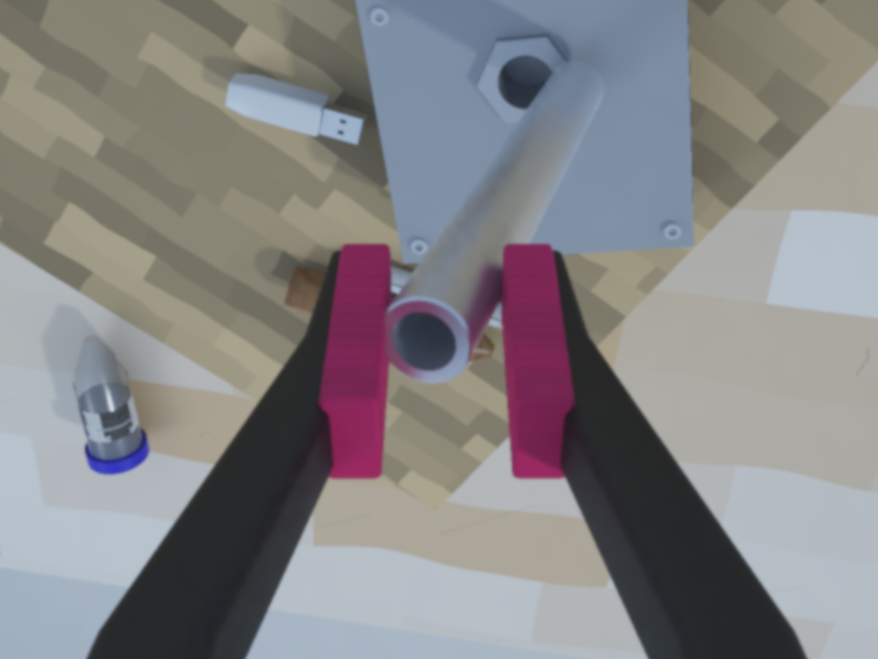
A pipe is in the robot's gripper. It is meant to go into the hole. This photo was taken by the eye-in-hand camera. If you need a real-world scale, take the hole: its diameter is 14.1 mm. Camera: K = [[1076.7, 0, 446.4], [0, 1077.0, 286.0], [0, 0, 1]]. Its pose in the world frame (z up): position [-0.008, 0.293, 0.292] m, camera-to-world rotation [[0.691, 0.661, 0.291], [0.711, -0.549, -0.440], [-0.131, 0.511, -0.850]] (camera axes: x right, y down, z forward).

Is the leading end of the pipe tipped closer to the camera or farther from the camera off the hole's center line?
Farther
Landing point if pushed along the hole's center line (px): (576, 81)
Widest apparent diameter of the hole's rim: 57 px
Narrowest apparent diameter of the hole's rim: 54 px
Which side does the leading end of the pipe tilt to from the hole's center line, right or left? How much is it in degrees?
Right, 8°
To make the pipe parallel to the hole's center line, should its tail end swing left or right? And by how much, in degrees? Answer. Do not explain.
Right, 8°
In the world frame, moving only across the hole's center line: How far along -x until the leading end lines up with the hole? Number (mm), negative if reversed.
8.0
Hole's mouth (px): (525, 82)
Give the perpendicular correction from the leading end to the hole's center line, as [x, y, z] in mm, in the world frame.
[-8.0, -9.6, 0.0]
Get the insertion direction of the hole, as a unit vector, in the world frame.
[0.00, 0.00, -1.00]
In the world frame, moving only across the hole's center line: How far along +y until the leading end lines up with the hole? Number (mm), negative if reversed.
-9.6
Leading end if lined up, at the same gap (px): (524, 89)
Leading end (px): (576, 88)
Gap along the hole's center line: 5.0 mm
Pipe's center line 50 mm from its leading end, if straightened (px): (568, 175)
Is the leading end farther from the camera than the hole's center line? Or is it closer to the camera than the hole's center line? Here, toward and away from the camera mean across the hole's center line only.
Closer
